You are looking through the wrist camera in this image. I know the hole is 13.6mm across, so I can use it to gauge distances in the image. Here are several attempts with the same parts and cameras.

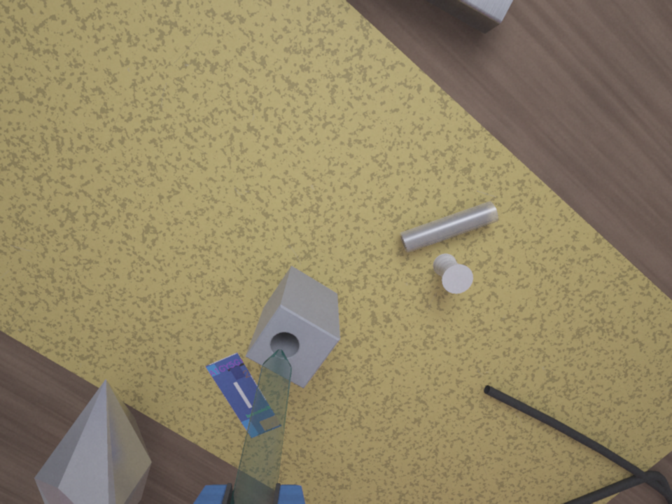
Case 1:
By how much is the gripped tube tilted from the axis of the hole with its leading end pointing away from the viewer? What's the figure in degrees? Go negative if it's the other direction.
-7
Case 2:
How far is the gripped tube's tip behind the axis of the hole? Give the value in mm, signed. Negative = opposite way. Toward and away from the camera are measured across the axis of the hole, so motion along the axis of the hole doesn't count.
1
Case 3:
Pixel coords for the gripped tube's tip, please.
(279, 351)

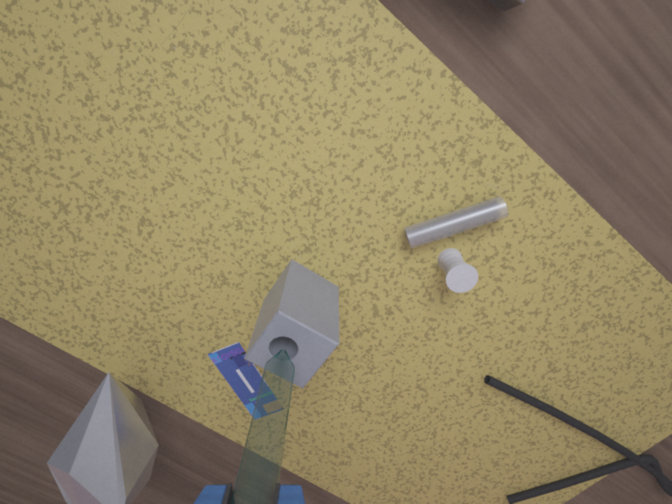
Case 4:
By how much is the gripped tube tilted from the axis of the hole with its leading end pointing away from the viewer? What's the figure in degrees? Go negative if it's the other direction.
0
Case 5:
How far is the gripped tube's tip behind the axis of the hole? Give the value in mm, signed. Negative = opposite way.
0
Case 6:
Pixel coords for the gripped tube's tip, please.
(283, 352)

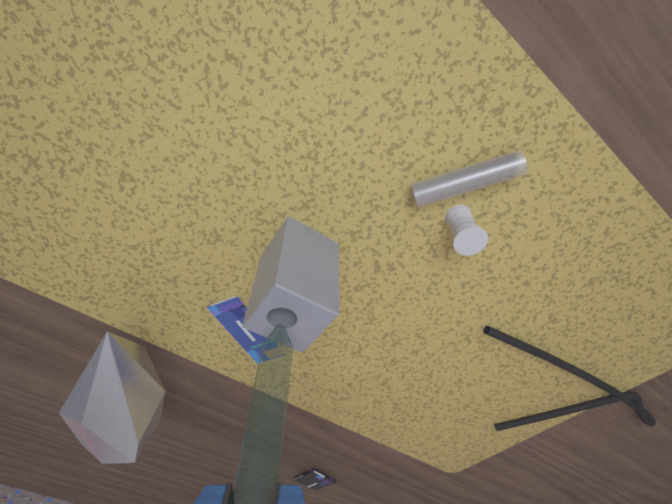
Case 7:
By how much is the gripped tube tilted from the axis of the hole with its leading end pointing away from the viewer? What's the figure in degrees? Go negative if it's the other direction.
0
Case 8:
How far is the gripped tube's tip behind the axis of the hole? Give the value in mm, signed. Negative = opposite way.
0
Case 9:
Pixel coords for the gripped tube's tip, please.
(280, 326)

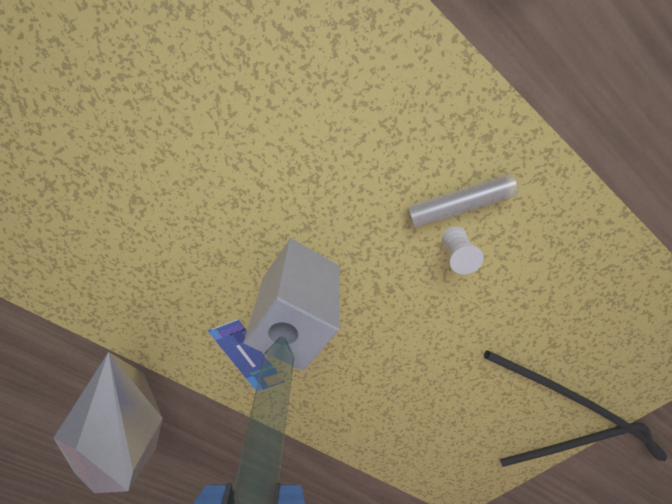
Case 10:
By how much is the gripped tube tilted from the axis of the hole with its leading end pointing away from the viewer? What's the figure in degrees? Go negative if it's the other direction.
0
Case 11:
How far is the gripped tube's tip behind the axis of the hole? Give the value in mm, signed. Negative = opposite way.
0
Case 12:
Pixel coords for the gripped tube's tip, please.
(282, 339)

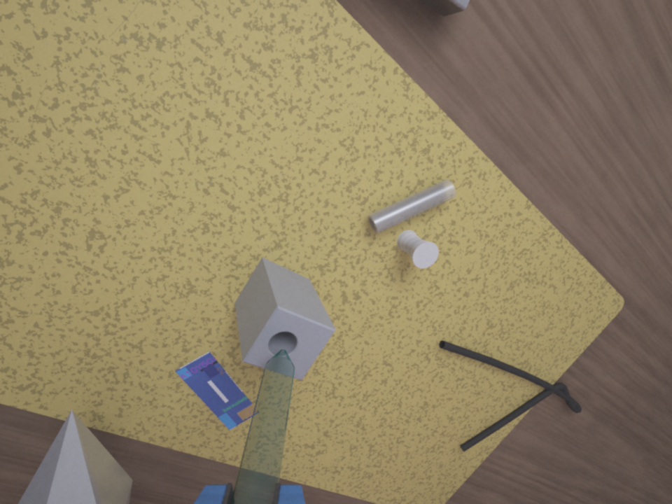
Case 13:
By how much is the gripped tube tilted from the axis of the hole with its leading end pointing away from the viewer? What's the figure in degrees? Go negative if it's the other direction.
3
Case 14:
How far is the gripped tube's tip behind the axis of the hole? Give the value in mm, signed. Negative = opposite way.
2
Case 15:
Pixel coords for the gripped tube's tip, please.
(283, 352)

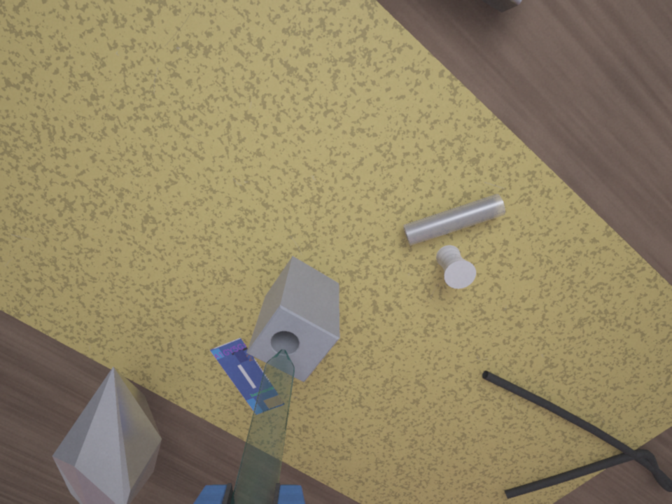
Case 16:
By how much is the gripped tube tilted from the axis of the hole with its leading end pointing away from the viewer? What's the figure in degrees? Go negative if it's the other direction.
0
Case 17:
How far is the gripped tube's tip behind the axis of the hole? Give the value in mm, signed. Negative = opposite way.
0
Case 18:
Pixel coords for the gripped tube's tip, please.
(283, 352)
